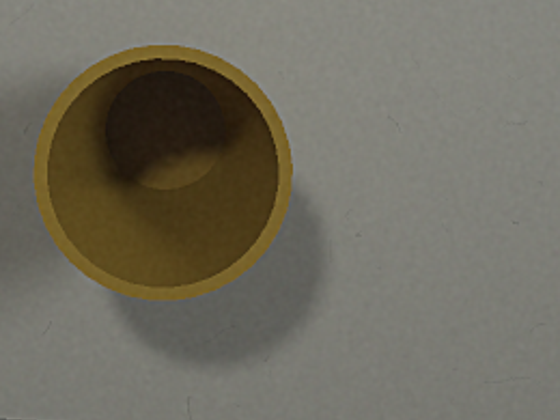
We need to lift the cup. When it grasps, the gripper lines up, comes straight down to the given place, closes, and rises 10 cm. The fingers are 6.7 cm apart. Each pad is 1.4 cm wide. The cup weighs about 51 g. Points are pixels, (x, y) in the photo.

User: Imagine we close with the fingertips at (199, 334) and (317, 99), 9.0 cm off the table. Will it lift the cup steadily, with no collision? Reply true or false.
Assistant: false
